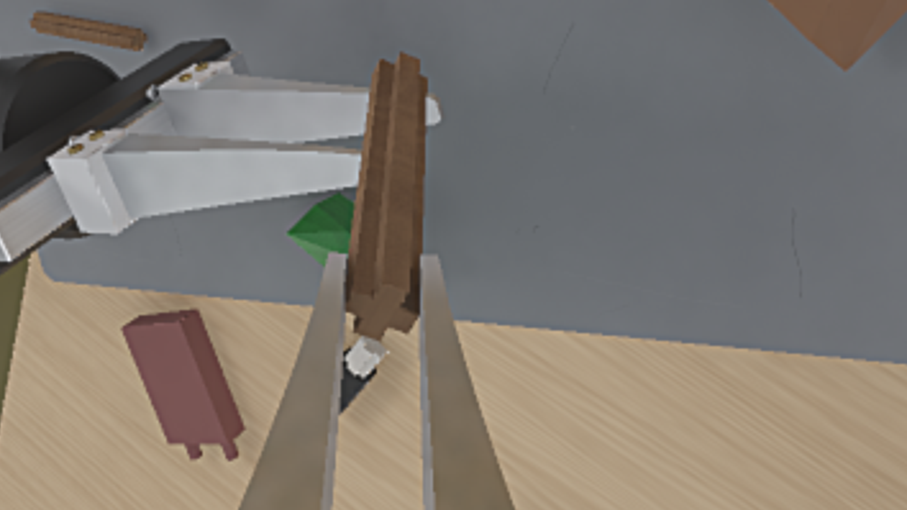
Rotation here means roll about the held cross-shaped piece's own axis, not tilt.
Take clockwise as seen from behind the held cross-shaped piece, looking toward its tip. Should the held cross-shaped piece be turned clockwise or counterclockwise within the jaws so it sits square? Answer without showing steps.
counterclockwise
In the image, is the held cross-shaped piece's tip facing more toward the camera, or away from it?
away
